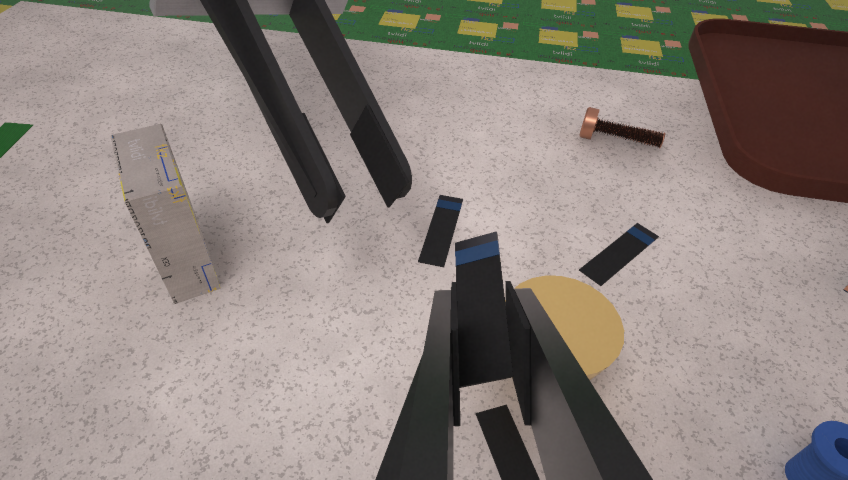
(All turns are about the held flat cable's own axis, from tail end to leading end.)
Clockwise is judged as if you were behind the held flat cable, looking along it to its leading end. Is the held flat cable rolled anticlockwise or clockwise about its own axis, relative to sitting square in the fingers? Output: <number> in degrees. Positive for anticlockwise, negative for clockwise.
18
